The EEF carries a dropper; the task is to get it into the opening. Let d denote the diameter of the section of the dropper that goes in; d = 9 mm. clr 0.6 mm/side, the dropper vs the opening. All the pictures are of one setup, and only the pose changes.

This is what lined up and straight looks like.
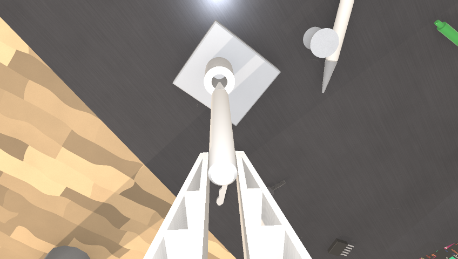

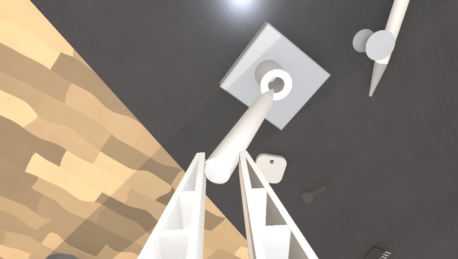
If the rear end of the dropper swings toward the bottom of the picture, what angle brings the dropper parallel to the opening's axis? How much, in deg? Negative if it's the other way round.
1
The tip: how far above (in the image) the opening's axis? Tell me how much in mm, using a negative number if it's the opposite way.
-3

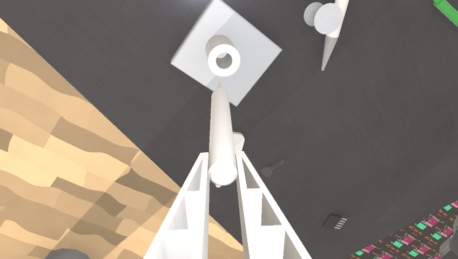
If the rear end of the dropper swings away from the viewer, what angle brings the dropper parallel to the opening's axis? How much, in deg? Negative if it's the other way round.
5
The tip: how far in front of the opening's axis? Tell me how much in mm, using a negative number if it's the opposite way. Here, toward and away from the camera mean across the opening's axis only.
-12

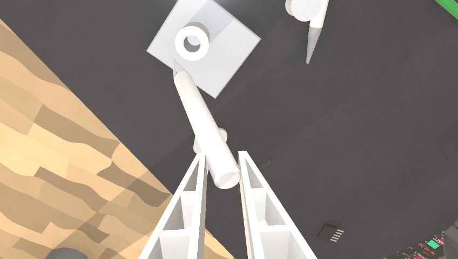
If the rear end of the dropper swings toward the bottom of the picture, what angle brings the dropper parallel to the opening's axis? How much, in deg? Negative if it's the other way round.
-10
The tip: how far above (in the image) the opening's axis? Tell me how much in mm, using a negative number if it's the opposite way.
-9

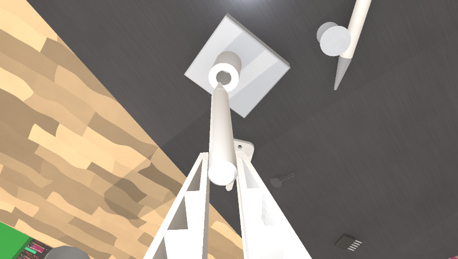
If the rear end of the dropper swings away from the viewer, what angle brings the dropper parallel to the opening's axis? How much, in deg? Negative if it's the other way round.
7
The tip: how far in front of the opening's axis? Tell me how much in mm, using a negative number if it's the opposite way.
-1

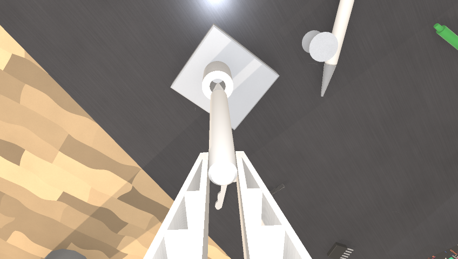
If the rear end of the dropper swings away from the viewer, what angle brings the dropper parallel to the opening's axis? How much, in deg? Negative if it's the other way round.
0
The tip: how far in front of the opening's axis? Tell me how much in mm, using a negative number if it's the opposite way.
2

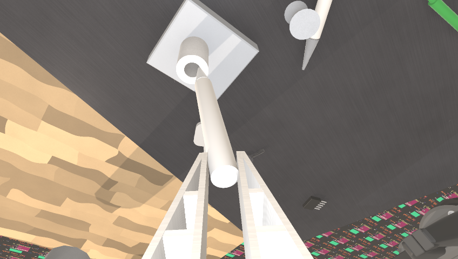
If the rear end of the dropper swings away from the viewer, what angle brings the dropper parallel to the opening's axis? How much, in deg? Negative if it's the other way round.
8
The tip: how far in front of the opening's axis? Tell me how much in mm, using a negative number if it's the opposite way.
3

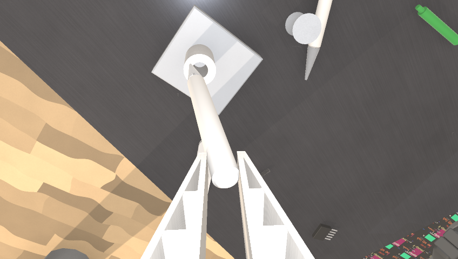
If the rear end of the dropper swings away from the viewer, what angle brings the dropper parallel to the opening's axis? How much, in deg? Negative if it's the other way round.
-5
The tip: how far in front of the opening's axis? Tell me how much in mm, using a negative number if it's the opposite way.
4
